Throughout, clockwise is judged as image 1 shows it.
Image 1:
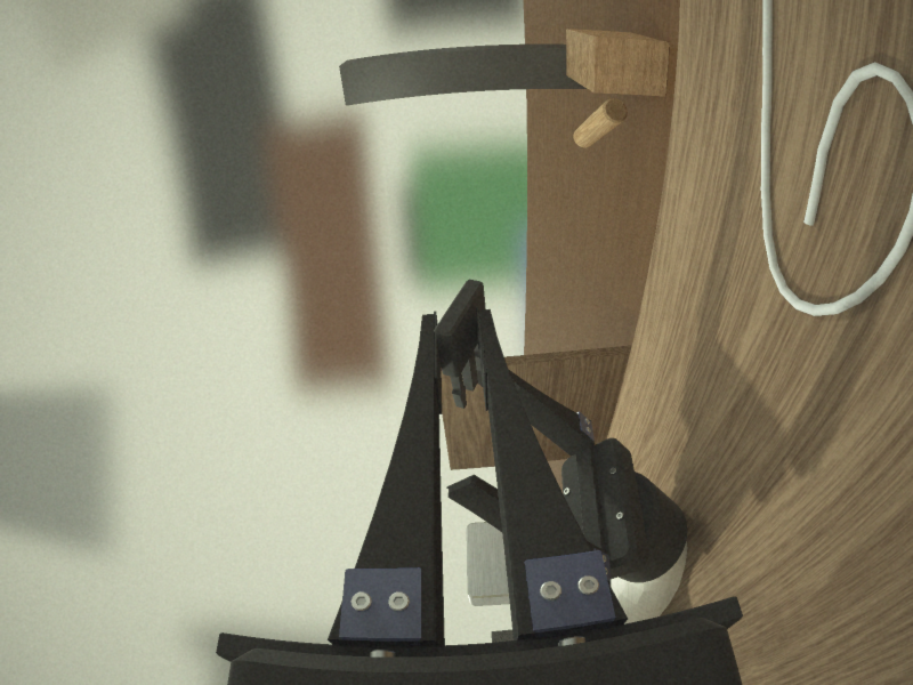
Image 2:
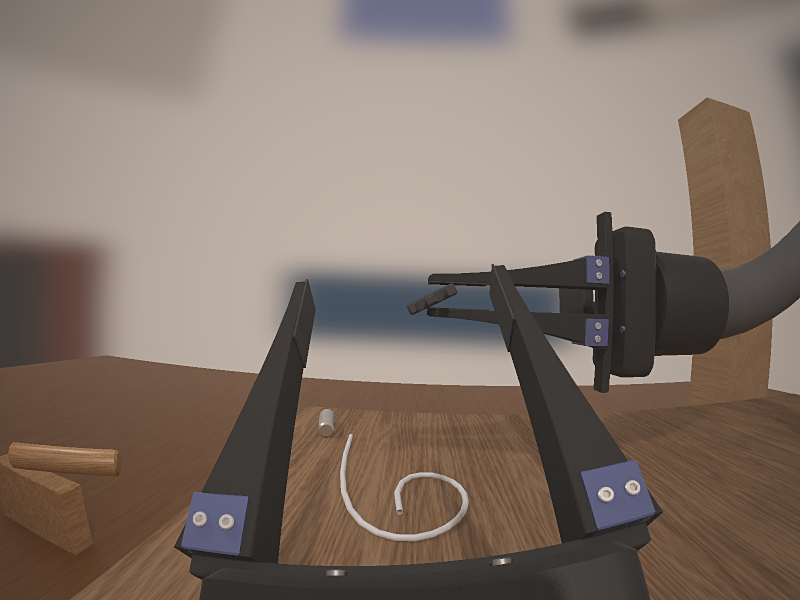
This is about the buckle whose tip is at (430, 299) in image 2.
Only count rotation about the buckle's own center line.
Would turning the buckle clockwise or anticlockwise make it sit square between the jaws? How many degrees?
27° anticlockwise

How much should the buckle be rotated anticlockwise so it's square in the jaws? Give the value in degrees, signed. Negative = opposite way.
+27
